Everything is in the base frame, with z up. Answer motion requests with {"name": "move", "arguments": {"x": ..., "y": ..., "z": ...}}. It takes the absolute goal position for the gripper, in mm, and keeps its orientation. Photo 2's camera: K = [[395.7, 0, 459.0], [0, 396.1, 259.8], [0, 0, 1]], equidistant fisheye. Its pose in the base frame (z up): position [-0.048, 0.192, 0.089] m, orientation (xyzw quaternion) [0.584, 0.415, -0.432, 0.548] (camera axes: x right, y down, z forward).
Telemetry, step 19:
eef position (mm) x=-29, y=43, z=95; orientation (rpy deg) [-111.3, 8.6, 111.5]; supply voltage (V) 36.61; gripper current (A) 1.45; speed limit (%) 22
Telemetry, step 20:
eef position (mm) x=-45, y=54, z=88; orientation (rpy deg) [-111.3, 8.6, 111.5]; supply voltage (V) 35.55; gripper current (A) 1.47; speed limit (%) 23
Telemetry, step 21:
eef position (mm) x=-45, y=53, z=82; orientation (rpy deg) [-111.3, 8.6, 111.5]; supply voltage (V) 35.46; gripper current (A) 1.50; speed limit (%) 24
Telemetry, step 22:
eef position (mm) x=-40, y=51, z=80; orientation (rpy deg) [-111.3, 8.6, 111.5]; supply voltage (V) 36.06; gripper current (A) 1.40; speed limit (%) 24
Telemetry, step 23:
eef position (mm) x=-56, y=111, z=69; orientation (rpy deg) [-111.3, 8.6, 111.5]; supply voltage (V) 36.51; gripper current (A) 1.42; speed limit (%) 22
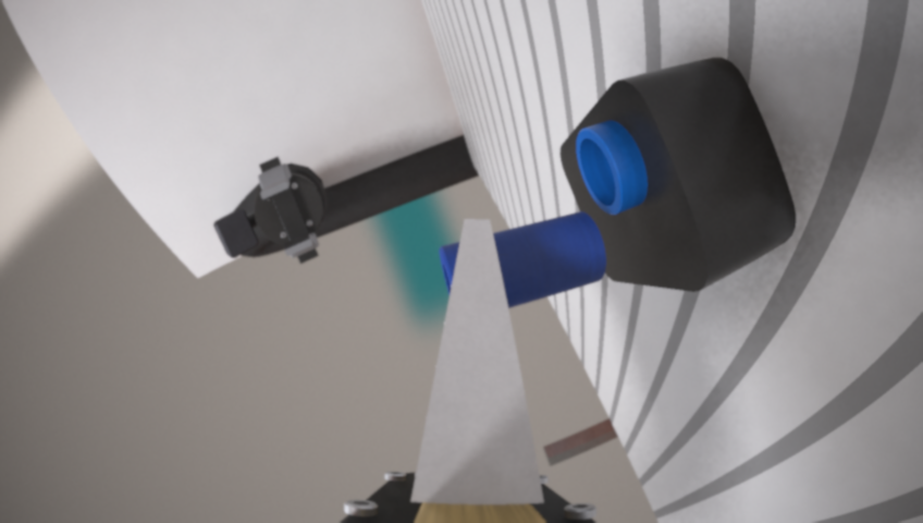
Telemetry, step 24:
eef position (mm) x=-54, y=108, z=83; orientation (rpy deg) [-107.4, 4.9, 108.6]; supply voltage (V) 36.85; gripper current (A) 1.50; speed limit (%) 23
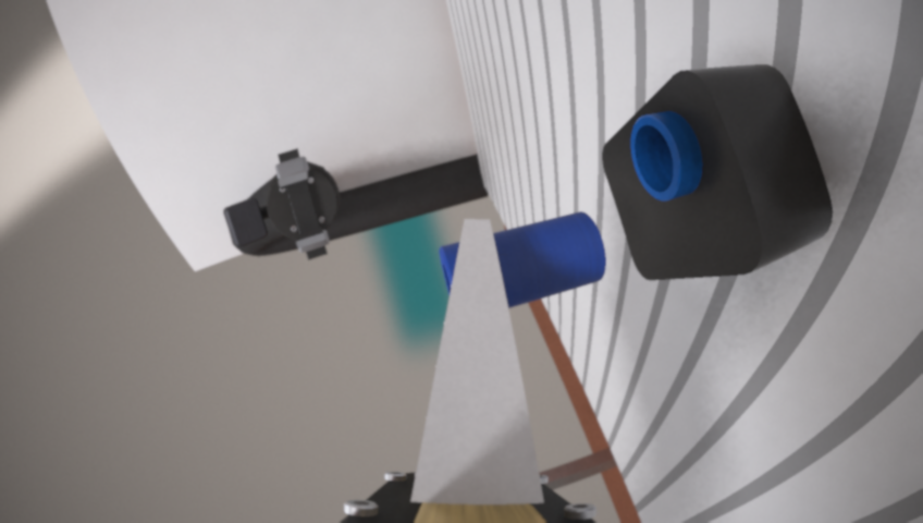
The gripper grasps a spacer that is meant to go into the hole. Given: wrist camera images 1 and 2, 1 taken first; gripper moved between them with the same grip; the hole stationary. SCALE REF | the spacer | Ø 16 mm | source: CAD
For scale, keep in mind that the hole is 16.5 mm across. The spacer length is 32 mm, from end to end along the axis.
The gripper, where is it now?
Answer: x=-54, y=108, z=83

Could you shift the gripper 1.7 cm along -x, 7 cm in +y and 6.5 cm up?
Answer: {"name": "move", "arguments": {"x": -71, "y": 178, "z": 148}}
